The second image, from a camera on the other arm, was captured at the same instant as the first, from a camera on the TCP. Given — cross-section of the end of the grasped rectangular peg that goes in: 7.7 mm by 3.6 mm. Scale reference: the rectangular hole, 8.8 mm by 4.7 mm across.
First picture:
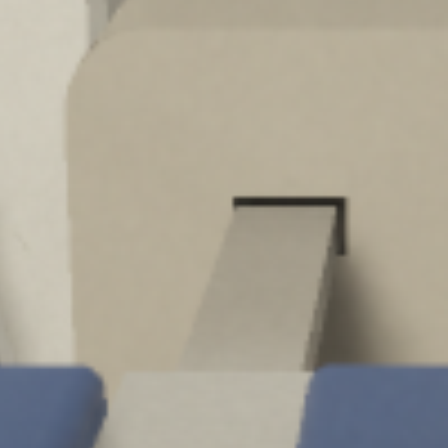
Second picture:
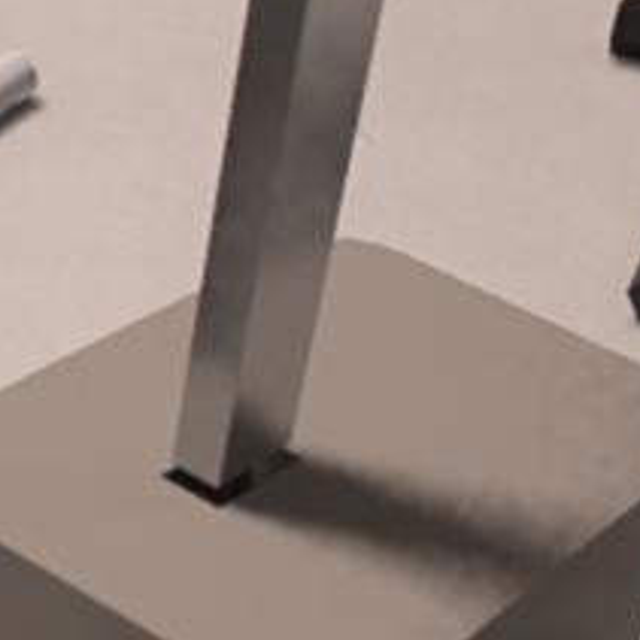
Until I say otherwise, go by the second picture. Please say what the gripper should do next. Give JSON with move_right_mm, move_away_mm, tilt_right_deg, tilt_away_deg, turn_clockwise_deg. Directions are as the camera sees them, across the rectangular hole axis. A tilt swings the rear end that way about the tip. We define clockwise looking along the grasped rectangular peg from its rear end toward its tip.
{"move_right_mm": 0.1, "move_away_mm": 0.2, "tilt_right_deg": 0, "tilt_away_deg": 0, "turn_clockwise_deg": 0}

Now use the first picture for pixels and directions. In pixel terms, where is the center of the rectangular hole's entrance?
[290, 225]

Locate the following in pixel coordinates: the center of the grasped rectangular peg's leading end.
[286, 229]

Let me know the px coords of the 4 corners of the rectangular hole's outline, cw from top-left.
[232, 196], [347, 196], [348, 255], [234, 255]

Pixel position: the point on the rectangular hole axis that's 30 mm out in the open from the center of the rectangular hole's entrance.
[264, 330]

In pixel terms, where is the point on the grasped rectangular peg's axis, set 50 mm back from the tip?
[231, 427]

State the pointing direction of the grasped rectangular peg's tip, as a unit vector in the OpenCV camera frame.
[0.01, -0.28, 0.96]

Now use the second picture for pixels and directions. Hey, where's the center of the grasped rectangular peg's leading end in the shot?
[232, 451]

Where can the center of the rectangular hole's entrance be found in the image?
[231, 466]

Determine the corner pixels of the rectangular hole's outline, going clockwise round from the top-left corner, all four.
[159, 475], [243, 426], [302, 457], [219, 509]

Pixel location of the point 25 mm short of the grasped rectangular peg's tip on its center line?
[305, 65]

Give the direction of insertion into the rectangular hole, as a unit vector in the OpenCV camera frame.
[-0.13, 0.76, 0.63]

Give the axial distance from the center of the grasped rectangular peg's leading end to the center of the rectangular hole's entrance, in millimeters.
1.2 mm

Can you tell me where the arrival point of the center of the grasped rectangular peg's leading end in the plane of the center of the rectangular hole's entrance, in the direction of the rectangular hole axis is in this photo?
[229, 467]

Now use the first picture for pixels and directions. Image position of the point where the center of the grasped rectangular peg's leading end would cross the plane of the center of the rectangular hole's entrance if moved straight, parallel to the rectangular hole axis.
[287, 225]

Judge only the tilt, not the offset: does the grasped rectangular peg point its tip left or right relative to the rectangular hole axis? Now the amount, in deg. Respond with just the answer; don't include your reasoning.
0 deg
